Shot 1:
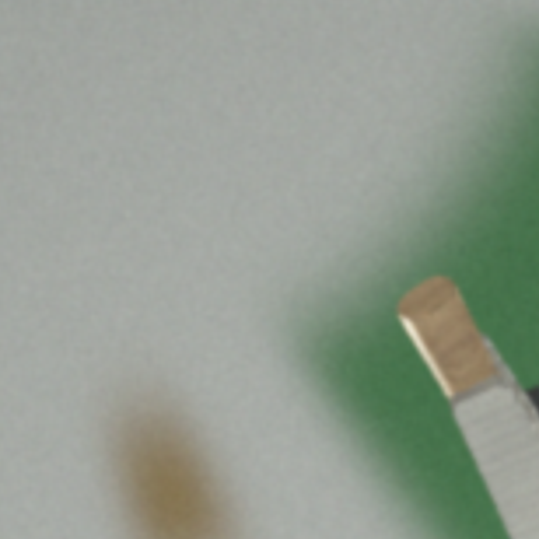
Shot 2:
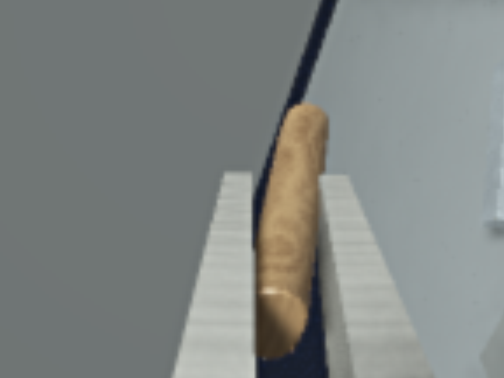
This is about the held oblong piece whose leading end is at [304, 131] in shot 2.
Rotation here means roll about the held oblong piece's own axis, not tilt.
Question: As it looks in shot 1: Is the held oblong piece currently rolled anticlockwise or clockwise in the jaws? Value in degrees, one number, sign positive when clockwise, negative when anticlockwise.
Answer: -15
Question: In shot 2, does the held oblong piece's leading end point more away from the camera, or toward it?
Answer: away
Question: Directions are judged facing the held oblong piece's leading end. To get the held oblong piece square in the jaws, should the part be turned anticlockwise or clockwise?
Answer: clockwise
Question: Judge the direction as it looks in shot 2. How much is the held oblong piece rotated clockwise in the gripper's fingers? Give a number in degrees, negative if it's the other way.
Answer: 15
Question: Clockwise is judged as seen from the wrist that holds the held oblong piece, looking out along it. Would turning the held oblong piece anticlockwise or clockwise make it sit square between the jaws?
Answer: anticlockwise
